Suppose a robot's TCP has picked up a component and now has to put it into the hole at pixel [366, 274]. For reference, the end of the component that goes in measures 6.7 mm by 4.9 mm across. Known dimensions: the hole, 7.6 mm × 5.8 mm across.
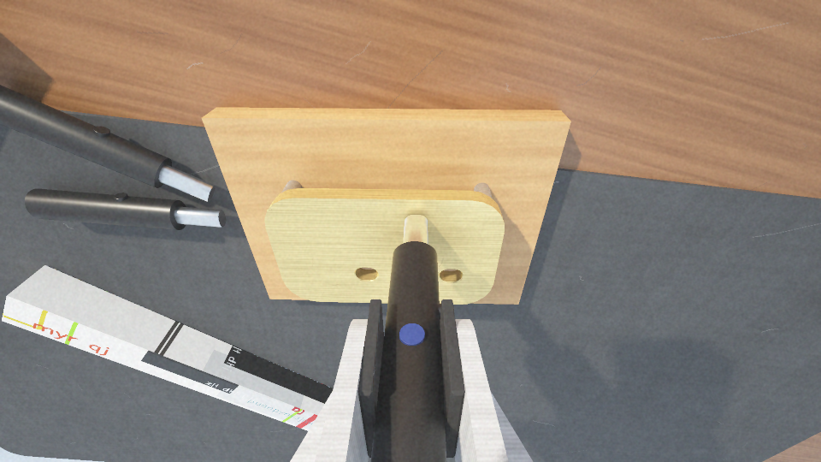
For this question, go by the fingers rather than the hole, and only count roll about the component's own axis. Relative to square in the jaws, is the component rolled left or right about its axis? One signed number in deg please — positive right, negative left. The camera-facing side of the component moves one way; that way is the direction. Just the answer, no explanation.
0
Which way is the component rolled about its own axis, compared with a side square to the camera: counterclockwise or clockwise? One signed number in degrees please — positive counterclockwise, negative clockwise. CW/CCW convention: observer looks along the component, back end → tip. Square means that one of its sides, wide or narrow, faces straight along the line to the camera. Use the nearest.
+1
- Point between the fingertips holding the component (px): (411, 333)
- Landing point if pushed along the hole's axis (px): (416, 218)
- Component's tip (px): (416, 221)
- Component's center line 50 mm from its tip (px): (411, 383)
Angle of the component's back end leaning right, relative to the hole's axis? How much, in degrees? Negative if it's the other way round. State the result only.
0
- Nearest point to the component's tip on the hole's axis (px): (366, 277)
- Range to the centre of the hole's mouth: 11.9 cm
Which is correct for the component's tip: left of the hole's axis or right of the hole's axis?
Right
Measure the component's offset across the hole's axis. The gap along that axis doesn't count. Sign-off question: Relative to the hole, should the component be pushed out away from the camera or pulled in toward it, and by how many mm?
Out away from the camera, 25.2 mm
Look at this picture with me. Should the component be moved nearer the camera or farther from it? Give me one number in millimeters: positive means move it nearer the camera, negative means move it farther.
-25.2 mm
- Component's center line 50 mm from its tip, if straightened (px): (411, 384)
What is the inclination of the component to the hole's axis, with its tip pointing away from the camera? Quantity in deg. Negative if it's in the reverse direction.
0
